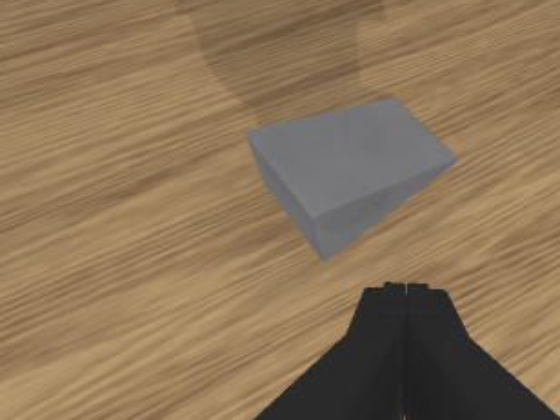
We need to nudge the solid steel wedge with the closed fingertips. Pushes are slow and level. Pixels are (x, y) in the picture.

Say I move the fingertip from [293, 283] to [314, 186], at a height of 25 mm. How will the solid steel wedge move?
It slides along with almost no turn.
